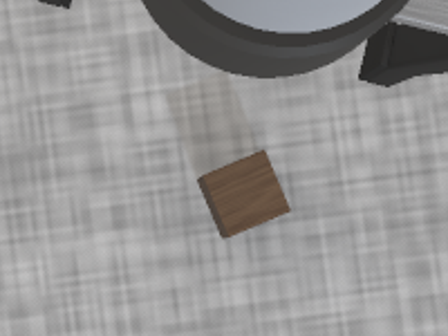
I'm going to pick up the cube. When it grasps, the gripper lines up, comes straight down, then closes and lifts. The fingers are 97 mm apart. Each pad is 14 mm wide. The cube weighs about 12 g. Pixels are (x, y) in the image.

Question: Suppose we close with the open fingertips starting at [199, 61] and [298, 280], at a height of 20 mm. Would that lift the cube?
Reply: Yes
